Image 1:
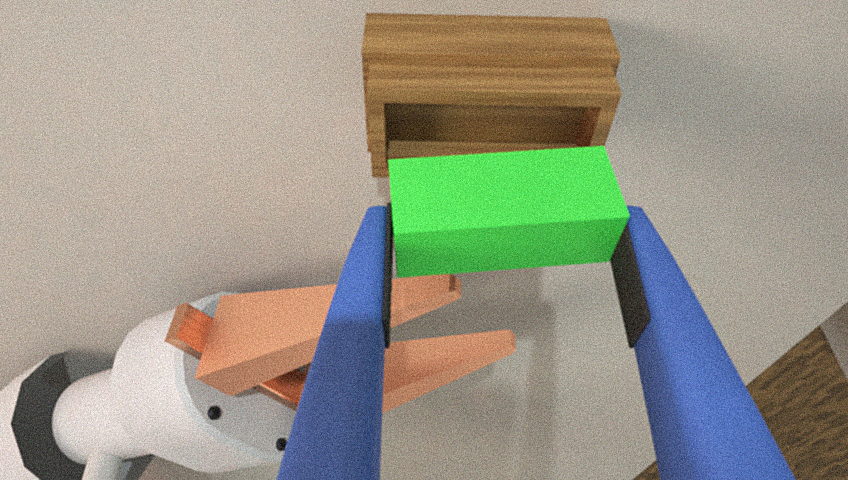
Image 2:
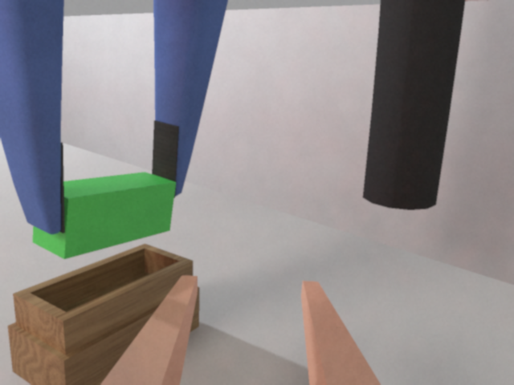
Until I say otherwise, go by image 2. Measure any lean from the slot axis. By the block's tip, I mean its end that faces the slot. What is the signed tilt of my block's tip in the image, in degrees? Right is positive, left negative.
-6.9°
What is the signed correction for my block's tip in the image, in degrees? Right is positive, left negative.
6.9°
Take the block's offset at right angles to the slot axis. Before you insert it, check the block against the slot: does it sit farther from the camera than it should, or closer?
Farther
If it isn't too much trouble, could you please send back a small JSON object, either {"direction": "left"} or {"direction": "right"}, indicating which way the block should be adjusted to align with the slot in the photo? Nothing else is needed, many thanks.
{"direction": "right"}
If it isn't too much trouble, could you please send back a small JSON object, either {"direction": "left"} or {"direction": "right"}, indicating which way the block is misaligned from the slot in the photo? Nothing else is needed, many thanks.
{"direction": "left"}
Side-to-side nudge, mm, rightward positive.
0.7 mm
